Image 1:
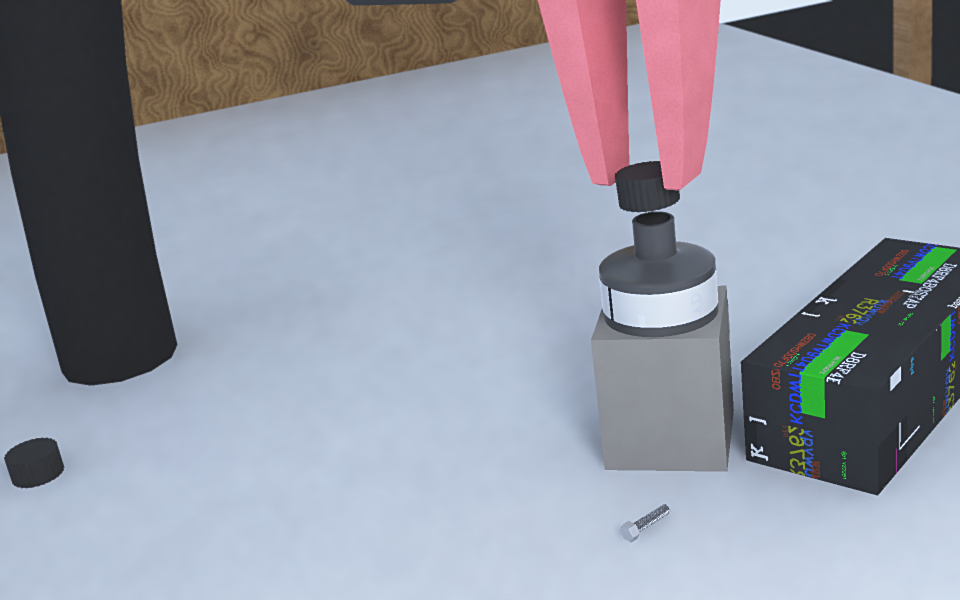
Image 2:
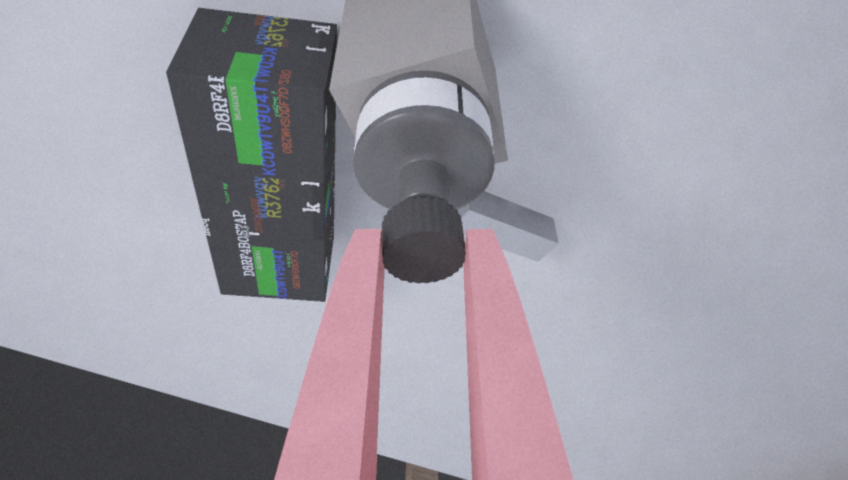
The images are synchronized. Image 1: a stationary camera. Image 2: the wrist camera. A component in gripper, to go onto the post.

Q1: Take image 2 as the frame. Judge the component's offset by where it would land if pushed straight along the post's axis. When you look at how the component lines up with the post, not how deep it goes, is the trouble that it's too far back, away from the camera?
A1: No

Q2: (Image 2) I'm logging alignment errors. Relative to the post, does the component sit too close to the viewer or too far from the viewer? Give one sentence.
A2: It sits too close to the viewer.

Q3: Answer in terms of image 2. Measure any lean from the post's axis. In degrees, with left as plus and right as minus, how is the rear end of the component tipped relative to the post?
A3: -3.2°

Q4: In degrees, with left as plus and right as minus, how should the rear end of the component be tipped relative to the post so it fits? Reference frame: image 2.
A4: +3.2°

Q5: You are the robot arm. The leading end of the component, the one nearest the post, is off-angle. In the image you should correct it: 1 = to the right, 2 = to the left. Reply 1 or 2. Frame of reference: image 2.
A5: 1
